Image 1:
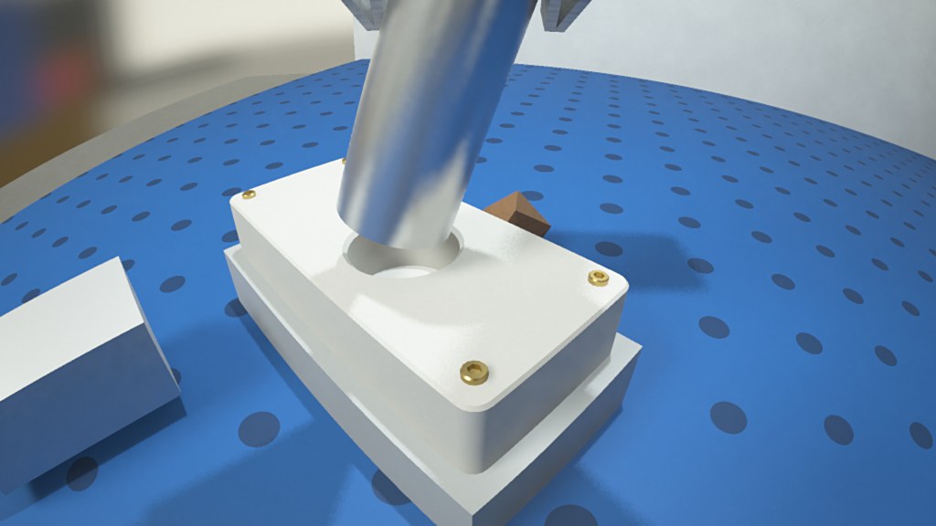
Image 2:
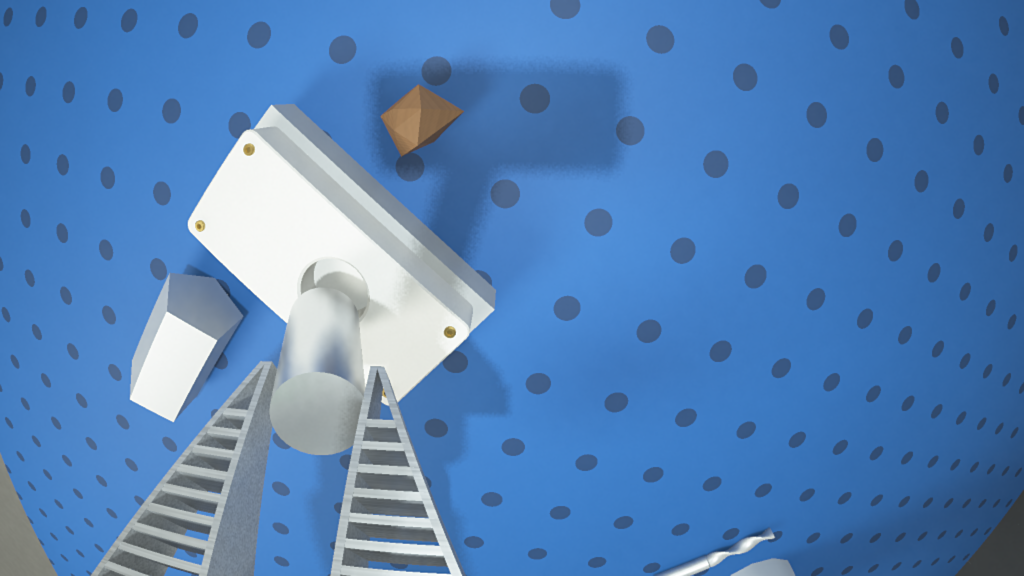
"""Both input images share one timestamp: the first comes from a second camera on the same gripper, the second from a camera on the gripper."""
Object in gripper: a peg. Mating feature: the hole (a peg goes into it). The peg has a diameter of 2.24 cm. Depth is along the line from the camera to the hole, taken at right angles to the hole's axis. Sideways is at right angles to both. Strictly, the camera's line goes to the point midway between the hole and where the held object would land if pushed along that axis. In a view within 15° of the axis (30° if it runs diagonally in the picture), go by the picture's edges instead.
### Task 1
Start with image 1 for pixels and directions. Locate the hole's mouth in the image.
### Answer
(402,242)

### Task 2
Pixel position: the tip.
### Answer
(394,214)

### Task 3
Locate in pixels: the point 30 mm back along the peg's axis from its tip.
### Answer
(441,61)

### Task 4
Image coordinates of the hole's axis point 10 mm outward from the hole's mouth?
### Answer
(399,199)

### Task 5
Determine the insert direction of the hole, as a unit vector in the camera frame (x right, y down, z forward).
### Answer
[-0.01, 0.84, 0.55]

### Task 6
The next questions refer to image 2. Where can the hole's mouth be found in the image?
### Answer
(332,294)

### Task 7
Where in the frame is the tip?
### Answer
(324,321)

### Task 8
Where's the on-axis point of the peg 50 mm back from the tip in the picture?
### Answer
(319,411)

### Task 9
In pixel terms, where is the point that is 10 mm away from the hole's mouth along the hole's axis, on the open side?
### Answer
(322,306)

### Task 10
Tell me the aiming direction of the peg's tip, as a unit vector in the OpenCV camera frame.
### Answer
[-0.31, -0.34, 0.89]

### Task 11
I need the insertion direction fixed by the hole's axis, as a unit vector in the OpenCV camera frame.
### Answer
[0.00, -0.36, 0.93]

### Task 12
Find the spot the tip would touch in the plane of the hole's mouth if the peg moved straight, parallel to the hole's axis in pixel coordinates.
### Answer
(333,309)

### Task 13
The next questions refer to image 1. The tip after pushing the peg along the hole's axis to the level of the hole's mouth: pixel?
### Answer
(397,256)

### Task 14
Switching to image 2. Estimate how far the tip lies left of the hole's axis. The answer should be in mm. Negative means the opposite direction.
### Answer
-3.4

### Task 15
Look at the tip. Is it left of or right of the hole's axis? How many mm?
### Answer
Right, 3.4 mm

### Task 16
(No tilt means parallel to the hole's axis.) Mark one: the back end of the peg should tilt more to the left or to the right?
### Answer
left

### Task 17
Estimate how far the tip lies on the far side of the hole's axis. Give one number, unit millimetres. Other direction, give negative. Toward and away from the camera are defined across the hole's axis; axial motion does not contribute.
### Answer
4.0

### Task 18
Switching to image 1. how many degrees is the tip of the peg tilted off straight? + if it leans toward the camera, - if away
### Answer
-3.5°

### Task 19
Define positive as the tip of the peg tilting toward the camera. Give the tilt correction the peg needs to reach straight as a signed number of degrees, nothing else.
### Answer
3.5

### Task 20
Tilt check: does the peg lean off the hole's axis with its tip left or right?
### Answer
Left
